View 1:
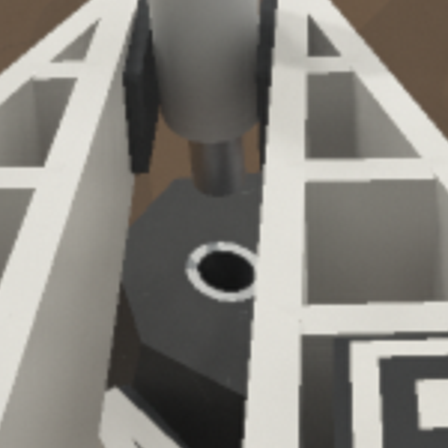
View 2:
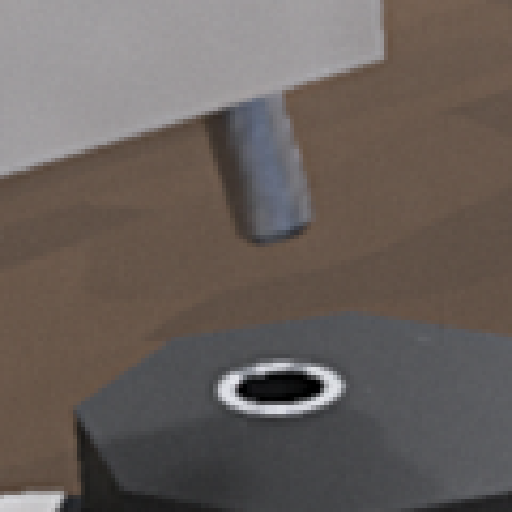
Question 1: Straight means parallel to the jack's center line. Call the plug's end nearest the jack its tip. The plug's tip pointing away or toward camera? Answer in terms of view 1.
away
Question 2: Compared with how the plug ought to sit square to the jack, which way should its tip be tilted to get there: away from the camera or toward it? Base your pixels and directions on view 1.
Toward it
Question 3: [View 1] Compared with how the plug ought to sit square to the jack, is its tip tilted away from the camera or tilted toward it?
Away from the camera
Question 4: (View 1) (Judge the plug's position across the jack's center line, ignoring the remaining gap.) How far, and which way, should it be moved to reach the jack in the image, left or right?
2.9 mm right
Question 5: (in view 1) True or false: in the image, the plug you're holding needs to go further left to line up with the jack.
False
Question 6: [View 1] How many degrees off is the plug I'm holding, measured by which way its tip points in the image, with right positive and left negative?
12.3°
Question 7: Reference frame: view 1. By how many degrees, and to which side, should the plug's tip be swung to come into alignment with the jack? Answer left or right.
12.3 degrees, left
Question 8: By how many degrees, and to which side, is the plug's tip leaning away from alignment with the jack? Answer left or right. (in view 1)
12.3 degrees, right
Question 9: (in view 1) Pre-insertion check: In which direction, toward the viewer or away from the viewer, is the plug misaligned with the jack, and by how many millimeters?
Away from the viewer, 2.6 mm
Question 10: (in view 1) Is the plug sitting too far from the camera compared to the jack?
Yes
